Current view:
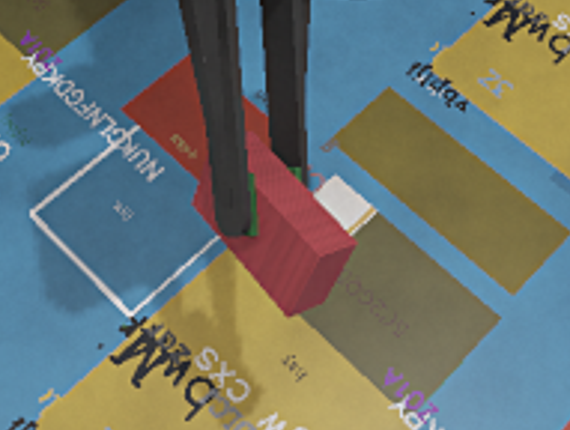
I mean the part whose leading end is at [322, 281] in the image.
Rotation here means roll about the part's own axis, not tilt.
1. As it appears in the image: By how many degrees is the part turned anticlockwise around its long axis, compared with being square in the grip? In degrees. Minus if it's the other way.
+6
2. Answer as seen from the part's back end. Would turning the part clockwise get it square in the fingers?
No
